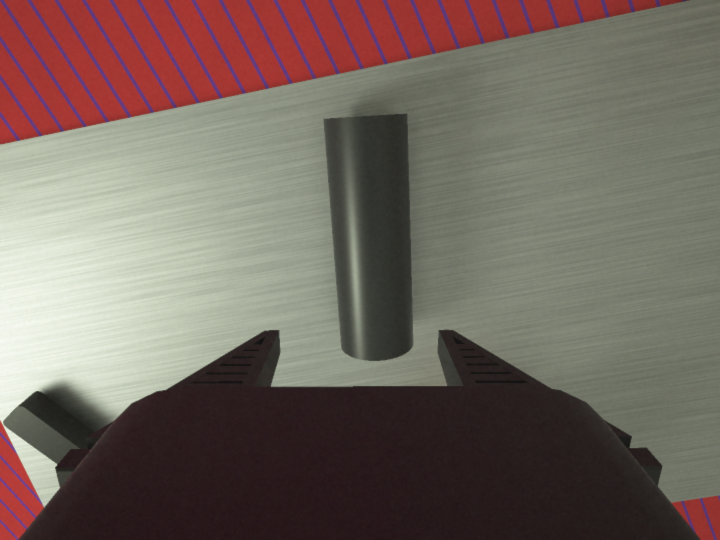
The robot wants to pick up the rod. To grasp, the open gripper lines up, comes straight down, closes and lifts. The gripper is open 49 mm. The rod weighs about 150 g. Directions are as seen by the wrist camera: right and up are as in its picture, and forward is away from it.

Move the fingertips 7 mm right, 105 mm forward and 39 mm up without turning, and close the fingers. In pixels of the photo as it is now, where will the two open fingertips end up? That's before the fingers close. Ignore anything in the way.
(325, 239) and (418, 238)

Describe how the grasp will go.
It's held firmly, and lifts cleanly.
